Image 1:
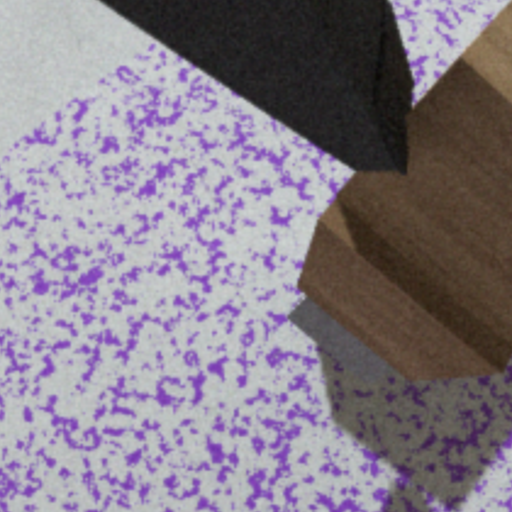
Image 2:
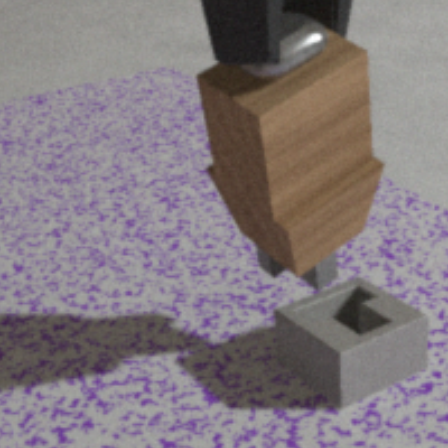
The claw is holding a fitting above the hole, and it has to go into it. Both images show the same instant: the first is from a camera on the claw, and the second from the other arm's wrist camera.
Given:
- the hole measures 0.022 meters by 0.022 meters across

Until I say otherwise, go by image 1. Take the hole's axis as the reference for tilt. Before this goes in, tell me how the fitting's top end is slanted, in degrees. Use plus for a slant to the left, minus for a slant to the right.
-18°
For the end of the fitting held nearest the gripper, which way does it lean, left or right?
right
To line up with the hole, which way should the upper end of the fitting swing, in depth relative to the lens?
Toward the lens
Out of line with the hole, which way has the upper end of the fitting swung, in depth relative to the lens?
Away from the lens
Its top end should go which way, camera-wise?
Toward the camera.
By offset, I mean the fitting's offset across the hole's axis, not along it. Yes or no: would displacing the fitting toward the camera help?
No
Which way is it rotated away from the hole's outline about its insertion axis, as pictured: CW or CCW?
CCW
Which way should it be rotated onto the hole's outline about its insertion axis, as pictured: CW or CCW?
CW
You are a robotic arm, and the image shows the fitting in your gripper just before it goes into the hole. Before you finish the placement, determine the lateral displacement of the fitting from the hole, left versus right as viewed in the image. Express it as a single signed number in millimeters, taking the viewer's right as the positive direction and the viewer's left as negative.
-7.9 mm
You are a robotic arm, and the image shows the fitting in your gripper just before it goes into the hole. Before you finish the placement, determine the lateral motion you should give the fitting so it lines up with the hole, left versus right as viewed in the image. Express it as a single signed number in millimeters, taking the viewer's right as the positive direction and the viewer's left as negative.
+7.9 mm
